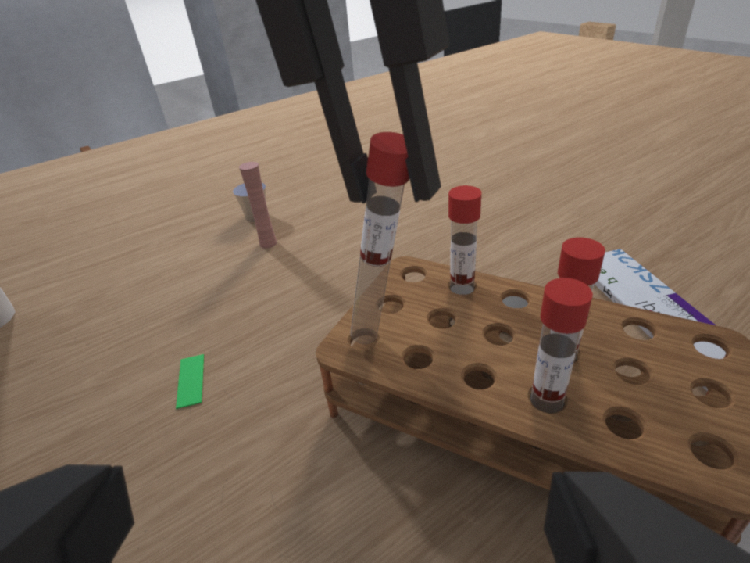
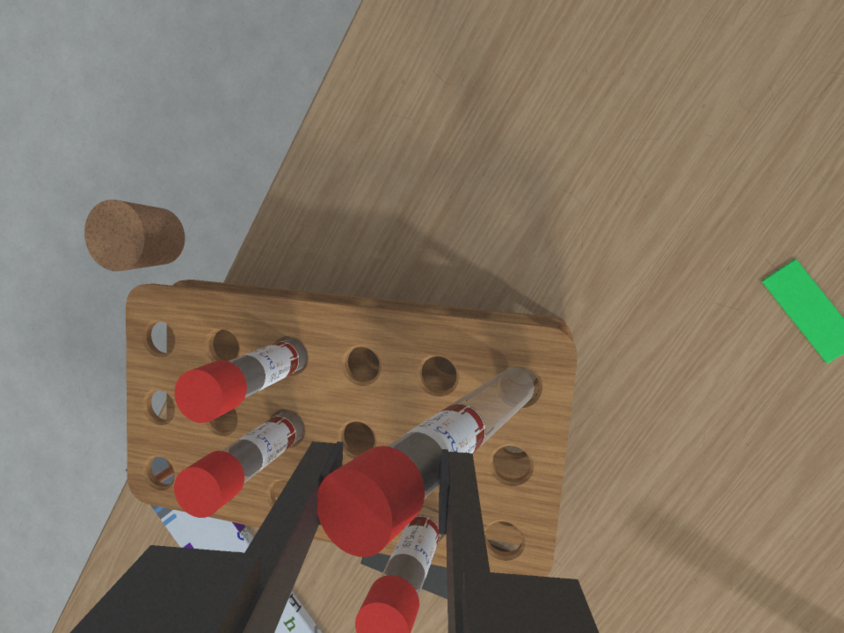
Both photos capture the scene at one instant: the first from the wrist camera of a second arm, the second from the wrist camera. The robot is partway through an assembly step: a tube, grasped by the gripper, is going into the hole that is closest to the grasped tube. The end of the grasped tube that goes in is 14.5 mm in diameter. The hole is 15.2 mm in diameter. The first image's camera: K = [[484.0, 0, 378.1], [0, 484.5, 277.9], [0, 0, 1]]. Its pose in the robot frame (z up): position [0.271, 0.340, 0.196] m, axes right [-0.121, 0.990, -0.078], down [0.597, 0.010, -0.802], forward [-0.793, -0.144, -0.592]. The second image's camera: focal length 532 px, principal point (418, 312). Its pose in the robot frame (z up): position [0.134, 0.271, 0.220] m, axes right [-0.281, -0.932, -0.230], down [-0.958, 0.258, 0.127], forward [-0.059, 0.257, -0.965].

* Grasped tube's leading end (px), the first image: (363, 334)
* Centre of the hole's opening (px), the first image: (363, 339)
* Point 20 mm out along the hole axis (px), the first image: (359, 311)
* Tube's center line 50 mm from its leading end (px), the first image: (374, 265)
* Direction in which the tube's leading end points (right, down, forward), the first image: [-0.12, 0.73, 0.68]
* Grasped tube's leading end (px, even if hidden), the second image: (515, 386)
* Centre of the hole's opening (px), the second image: (519, 386)
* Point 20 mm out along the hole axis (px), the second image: (516, 401)
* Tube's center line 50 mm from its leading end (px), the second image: (468, 422)
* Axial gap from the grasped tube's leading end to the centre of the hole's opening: 5 mm
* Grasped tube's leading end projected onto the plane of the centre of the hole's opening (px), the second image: (516, 382)
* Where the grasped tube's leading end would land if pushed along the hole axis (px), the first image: (364, 341)
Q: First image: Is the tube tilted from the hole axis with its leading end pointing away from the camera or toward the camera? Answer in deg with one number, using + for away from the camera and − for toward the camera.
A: 8
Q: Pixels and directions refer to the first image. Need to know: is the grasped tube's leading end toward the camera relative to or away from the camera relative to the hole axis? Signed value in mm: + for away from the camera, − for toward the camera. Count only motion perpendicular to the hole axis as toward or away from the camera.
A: -2
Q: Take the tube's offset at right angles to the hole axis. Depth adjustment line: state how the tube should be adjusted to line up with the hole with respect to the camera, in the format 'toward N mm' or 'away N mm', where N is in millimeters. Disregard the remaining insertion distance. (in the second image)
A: away 1 mm
